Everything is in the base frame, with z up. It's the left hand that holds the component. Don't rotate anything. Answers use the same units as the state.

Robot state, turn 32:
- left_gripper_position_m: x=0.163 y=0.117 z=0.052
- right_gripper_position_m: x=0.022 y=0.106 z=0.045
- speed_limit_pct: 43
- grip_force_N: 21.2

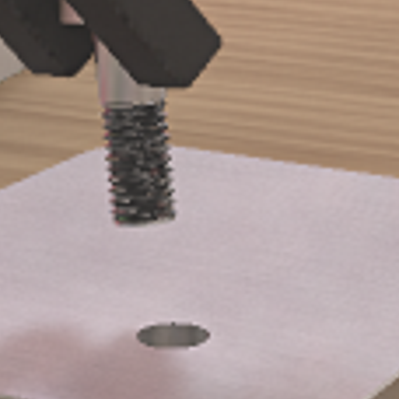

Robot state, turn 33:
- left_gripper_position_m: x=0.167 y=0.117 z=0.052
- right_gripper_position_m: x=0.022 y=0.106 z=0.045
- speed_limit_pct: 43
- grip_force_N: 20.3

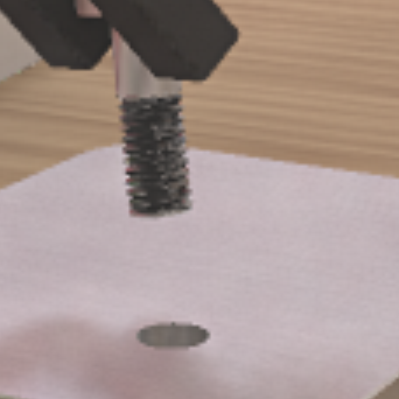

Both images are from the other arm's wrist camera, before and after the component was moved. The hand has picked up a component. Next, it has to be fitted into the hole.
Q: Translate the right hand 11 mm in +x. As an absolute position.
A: x=0.033 y=0.106 z=0.045
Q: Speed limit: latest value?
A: 43%
